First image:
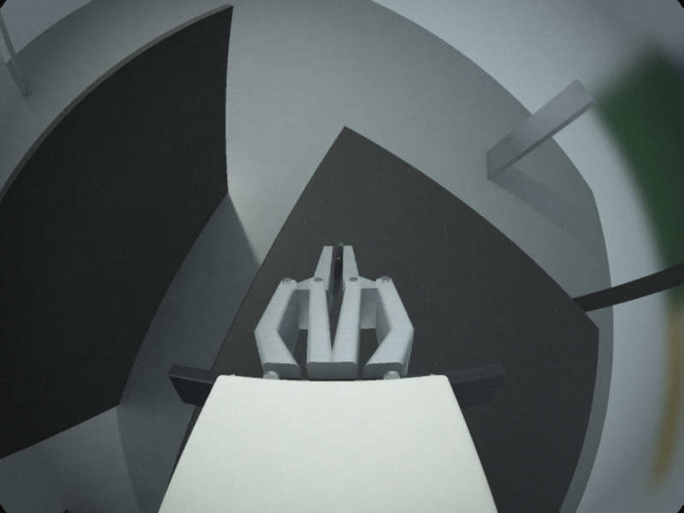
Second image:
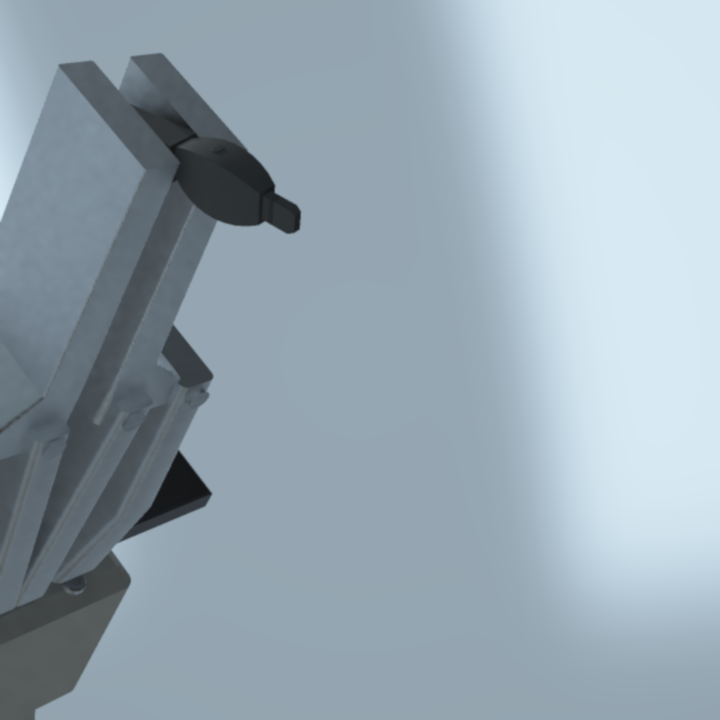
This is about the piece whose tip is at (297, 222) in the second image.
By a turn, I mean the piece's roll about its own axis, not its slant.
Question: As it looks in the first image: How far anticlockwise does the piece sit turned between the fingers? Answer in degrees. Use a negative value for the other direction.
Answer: -12
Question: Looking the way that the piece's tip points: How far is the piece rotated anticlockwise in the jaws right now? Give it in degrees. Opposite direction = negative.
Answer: -12
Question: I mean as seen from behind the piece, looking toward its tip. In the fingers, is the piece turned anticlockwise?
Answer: no
